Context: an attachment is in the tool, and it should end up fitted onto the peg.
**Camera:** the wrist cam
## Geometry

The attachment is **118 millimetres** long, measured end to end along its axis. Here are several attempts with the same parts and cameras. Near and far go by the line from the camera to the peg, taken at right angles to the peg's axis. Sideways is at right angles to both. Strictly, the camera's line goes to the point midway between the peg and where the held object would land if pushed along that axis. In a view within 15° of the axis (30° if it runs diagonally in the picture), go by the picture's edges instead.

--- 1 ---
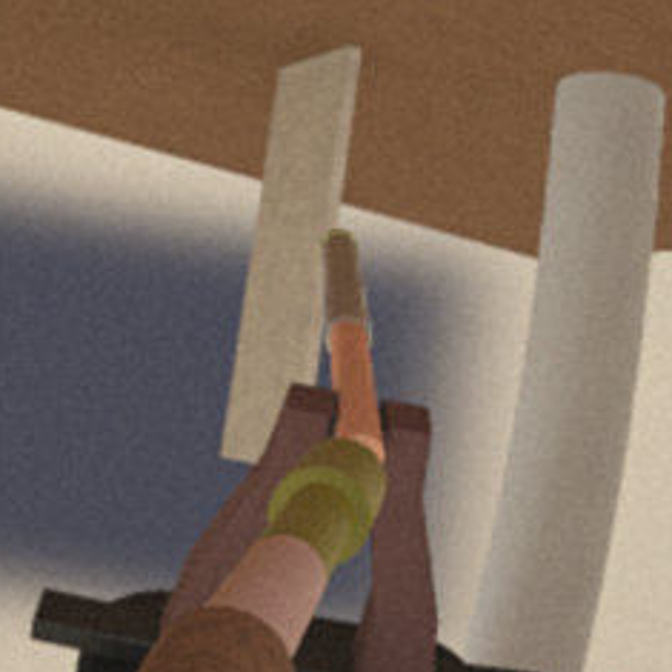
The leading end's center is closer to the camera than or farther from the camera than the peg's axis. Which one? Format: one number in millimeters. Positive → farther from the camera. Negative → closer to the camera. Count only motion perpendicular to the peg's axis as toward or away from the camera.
-1.6
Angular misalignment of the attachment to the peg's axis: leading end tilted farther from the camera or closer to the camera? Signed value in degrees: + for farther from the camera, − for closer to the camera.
14
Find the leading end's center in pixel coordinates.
(340, 481)
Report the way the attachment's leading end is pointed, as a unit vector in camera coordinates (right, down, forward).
[0.19, 0.02, 0.98]

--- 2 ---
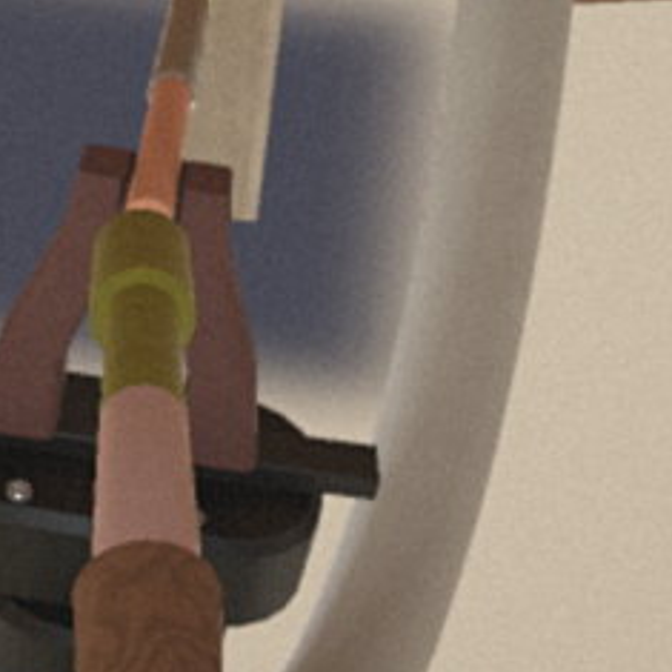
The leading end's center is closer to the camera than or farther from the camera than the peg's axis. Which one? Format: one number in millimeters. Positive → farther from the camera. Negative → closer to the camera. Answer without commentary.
0.0
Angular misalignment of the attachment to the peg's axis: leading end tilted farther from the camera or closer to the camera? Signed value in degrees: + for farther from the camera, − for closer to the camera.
6
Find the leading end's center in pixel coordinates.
(141, 252)
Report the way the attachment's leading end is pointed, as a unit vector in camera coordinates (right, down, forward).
[-0.10, -0.33, 0.94]

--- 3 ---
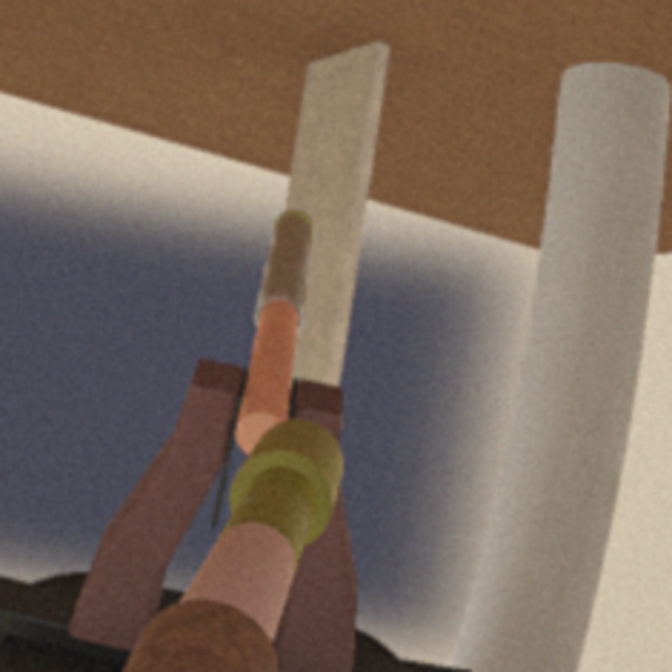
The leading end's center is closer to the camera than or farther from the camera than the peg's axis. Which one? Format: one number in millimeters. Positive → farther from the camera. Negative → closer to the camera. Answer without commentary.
2.2
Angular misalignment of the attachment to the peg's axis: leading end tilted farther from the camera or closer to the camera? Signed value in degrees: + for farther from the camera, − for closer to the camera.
12
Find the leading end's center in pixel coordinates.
(297, 463)
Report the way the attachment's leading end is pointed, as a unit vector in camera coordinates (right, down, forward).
[0.13, -0.01, 0.99]

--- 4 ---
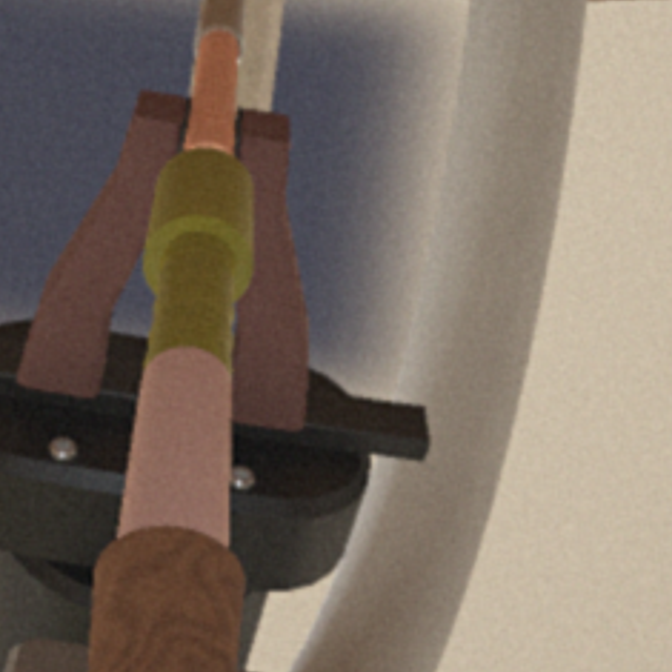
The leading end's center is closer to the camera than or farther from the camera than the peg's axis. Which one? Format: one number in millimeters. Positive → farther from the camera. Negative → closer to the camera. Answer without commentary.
0.0
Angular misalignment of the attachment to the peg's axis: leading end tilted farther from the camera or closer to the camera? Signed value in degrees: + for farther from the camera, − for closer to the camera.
0
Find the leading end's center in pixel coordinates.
(204, 191)
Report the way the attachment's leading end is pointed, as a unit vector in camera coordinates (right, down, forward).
[0.00, -0.41, 0.91]

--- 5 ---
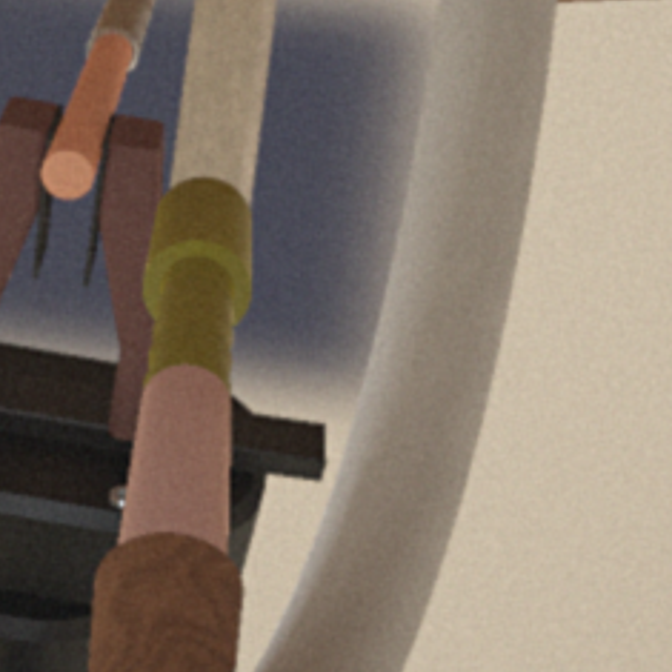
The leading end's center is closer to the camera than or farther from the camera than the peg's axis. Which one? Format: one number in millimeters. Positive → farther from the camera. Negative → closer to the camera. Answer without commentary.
1.8
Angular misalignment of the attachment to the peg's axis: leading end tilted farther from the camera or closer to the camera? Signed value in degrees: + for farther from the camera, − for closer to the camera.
3
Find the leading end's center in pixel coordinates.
(203, 220)
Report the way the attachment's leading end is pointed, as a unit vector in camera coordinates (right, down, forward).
[-0.01, -0.37, 0.93]

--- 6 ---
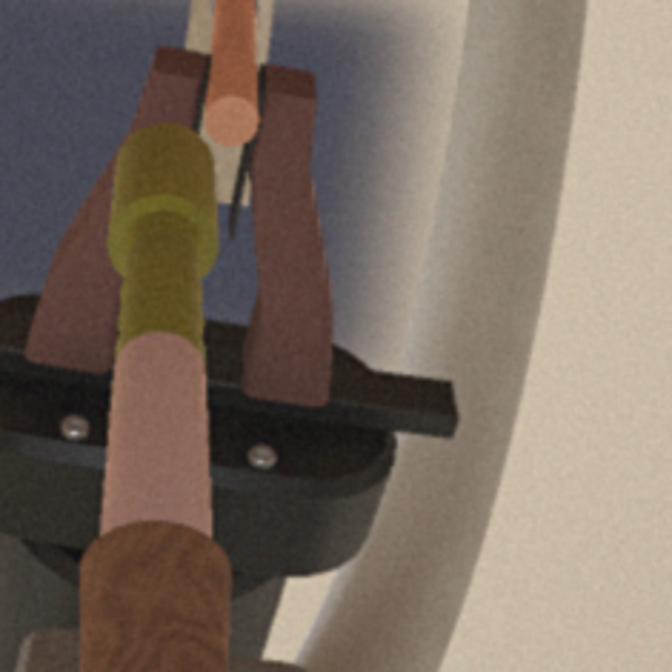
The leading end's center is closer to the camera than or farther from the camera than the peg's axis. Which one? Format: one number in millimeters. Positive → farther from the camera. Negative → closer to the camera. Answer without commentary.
7.3
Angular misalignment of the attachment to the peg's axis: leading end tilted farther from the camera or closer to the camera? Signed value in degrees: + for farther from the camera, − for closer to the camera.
-2
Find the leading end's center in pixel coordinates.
(165, 167)
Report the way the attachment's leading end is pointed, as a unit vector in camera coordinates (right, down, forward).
[-0.06, -0.45, 0.89]

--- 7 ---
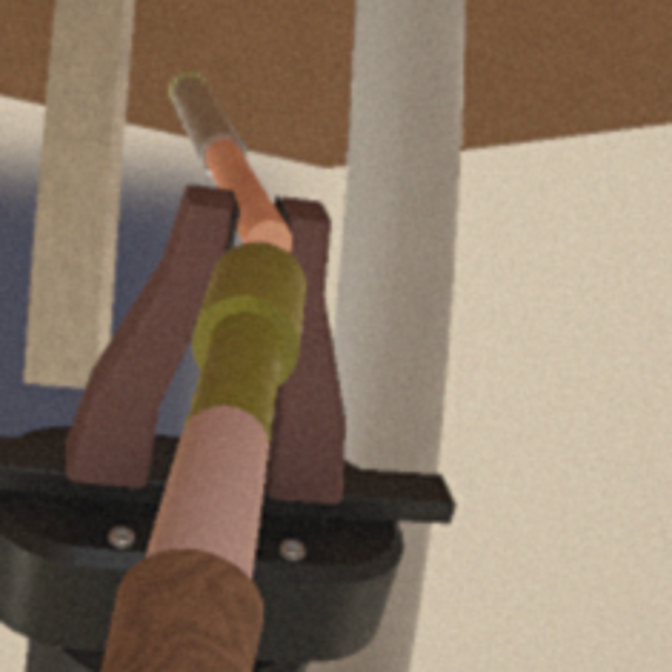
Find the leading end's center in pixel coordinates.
(258, 285)
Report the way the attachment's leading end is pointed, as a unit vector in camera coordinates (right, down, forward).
[0.07, -0.28, 0.96]

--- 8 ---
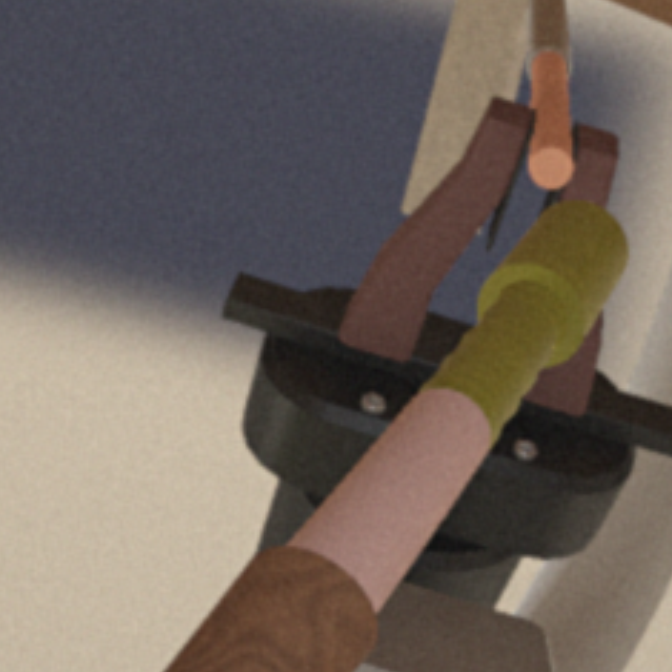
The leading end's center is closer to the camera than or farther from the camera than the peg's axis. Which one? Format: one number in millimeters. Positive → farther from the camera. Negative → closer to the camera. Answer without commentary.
-6.5
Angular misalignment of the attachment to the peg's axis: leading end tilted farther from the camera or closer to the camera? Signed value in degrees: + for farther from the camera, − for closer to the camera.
3
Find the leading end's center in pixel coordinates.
(580, 246)
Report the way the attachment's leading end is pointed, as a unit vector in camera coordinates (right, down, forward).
[0.49, -0.34, 0.80]
